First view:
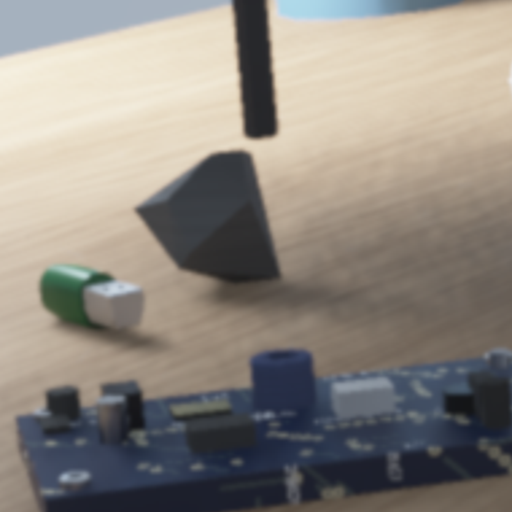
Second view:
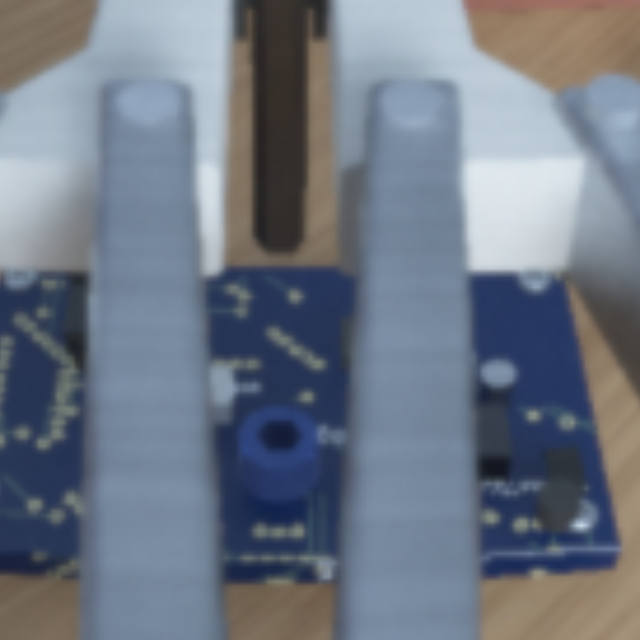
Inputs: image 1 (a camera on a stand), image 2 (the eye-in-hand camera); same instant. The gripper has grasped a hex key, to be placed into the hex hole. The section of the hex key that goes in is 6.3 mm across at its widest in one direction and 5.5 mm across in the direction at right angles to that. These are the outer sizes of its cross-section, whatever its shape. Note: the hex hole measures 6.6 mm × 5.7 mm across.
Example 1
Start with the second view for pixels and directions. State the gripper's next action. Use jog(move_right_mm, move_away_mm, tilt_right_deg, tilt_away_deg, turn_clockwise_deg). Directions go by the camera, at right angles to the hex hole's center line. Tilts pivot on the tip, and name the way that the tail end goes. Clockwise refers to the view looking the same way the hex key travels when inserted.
jog(0.0, 0.0, 0, 0, 0)
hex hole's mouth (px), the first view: (280, 355)
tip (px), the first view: (261, 137)
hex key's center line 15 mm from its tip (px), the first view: (254, 51)
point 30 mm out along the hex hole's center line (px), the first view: (266, 187)
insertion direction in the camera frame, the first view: [0.08, 0.99, 0.15]
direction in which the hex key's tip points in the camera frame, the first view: [0.08, 0.99, 0.15]
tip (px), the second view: (279, 241)
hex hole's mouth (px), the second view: (279, 435)
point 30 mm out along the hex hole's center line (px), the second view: (279, 290)
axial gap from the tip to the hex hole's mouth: 39 mm
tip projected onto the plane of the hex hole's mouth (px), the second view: (279, 434)
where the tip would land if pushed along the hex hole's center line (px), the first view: (280, 355)
